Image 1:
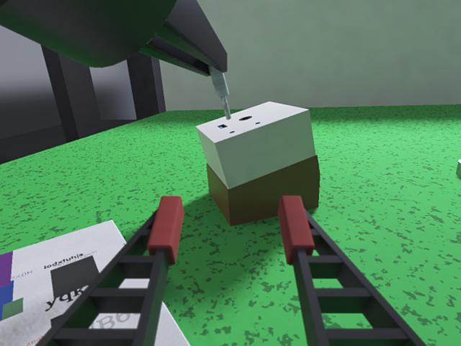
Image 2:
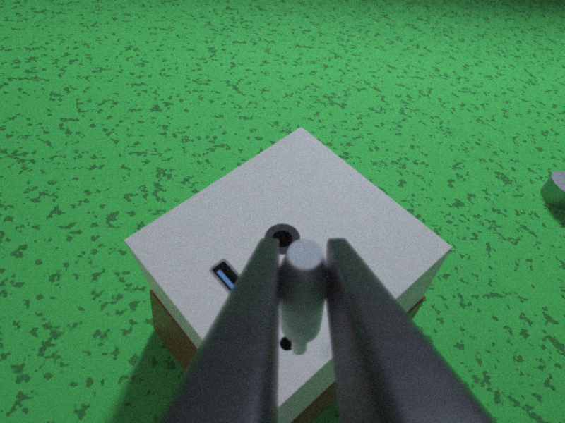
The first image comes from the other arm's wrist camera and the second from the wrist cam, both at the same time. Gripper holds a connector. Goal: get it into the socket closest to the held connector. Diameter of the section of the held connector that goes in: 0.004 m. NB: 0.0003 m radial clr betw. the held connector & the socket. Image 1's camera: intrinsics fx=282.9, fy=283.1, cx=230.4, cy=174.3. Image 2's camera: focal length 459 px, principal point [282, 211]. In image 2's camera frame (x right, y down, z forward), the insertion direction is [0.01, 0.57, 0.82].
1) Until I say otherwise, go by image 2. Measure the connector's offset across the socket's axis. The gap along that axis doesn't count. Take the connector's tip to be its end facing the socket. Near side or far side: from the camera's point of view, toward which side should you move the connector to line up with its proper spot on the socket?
Far side

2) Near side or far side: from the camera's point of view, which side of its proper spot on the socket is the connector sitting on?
Near side

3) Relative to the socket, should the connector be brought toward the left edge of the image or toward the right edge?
It should be brought toward the left edge.

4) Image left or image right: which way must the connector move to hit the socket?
Image left
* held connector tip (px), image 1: [229, 119]
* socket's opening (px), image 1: [232, 132]
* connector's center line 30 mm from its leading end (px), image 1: [218, 78]
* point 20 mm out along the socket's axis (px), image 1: [225, 107]
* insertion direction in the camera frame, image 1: [0.25, 0.88, 0.40]
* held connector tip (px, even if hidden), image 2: [298, 348]
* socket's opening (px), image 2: [287, 343]
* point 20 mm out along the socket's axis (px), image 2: [287, 317]
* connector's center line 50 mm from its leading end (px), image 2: [305, 256]
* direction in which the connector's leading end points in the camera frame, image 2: [0.01, 0.57, 0.82]
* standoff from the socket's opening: 11.9 mm
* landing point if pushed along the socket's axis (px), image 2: [298, 362]
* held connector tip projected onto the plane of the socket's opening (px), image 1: [233, 134]

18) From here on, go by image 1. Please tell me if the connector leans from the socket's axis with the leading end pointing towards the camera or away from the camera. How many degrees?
0.0°
